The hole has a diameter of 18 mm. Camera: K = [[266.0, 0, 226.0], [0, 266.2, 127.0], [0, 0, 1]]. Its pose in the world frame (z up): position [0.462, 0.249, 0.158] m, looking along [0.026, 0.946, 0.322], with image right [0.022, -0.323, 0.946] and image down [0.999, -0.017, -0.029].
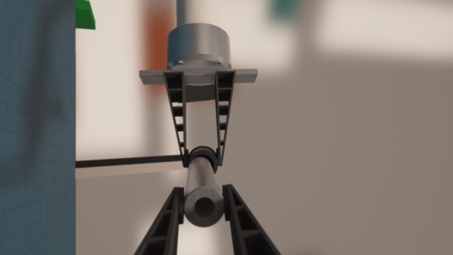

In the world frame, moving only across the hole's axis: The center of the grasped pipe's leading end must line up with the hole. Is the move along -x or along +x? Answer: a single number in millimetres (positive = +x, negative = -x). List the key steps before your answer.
Move right ≈ 2.3 mm, along [0.02, -0.23, 0.97]
Move down in the image ≈ -0.6 mm, along [1.00, 0.01, -0.02]
x: 2.3 × 0.02 + -0.6 × 1.0 = -0.6 mm
=> -0.6
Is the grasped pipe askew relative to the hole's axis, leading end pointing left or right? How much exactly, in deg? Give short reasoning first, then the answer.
Leading end at (200, 168)
50 mm back along its center line: (201, 183)
If it were straight, that would be at (199, 183)
The difference has a component of 2.1 px right
At about 1.74 px/mm, that's 2.1 / 1.74 = 1.2 mm
Its rear end leans asin(1.2 / 50) = 1° that way, so its leading end points left
=> left, 1 degree
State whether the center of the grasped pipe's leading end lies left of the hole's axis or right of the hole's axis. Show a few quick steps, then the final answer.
Leading end at (200, 168), hole at (202, 165)
Gap along the axis ≈ 10.8 mm
Pushed straight in, it lands at (200, 166)
Its miss has a component of 2.8 px left
Scale that way ≈ 1.25 px/mm
Offset = 2.8 / 1.25 = 2.2 mm
=> left
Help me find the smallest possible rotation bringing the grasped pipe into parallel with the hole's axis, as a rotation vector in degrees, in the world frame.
[1, 0, 0]
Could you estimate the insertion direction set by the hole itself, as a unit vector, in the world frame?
[0.00, 0.97, 0.23]
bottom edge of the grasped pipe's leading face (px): (200, 179)
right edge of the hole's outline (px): (213, 165)
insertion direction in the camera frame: [-0.09, -0.02, 1.00]
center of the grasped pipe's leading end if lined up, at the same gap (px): (202, 167)
